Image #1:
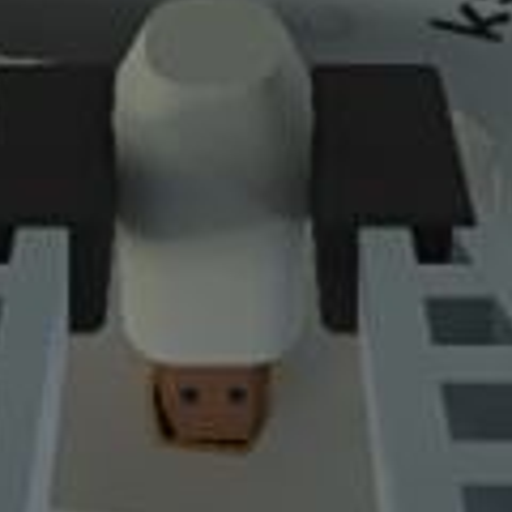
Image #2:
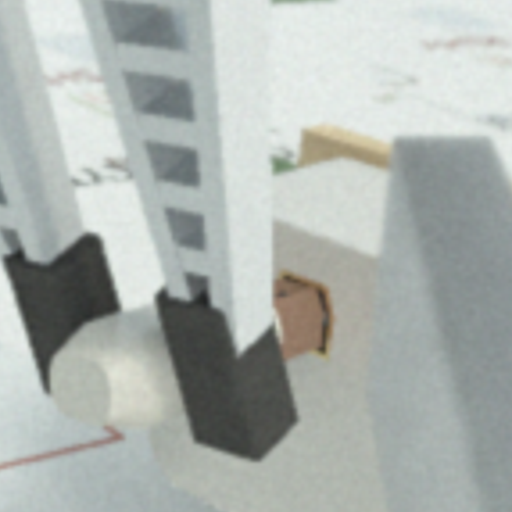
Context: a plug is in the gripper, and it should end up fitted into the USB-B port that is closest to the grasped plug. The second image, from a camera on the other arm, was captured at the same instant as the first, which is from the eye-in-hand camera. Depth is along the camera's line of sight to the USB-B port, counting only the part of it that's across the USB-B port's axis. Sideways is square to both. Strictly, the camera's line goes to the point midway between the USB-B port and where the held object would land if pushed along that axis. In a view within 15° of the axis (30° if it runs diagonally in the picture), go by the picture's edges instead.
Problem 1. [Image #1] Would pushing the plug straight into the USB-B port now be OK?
No. Turn the plug 8 degrees clockwise, as seen from its tail end. Then slide it straight in.
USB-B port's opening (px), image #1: (209, 394)
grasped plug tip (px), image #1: (213, 395)
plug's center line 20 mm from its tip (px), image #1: (213, 231)
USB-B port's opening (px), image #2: (300, 312)
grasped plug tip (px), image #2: (297, 310)
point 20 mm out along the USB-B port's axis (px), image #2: (200, 349)
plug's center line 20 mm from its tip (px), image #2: (196, 346)
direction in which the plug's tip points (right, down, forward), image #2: [0.69, -0.09, 0.72]
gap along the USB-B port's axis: 0.2 mm
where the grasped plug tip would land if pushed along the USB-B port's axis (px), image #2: (298, 310)
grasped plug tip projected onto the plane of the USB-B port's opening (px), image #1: (213, 396)
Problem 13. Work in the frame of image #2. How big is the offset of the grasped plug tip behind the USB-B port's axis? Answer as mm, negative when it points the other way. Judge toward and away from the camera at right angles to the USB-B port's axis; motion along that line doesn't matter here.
0.1
